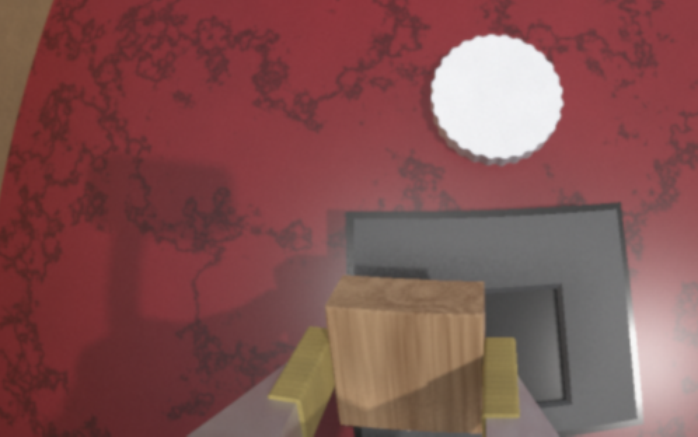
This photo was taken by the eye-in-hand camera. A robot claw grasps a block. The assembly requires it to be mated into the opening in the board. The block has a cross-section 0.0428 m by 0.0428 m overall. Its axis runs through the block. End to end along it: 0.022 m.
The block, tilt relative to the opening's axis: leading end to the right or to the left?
Right
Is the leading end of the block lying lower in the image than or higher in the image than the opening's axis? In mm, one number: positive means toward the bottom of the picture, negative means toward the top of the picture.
-6
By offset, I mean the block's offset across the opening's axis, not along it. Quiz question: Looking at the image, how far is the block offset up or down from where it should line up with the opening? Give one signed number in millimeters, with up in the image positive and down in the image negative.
+6 mm
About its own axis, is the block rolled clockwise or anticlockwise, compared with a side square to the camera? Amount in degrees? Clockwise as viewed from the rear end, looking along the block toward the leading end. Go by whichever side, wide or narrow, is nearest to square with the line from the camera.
14° anticlockwise
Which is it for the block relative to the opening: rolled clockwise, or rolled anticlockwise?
Clockwise
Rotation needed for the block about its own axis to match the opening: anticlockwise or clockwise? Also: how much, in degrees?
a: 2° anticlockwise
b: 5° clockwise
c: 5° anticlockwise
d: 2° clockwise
a
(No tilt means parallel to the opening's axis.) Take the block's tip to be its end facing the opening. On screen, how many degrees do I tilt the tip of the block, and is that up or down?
28°, down
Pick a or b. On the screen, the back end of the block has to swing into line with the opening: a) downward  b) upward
b
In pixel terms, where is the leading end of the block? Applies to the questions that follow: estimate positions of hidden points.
(415, 337)
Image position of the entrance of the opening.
(503, 350)
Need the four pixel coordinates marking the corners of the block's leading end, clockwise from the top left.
(345, 276), (482, 282), (483, 391), (356, 384)
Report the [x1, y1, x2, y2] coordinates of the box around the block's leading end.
[345, 276, 483, 391]
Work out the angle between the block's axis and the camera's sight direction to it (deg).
33
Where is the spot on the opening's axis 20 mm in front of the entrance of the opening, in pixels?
(510, 354)
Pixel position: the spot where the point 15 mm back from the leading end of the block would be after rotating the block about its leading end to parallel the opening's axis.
(414, 340)
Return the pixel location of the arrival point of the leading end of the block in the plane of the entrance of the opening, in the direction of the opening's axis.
(417, 333)
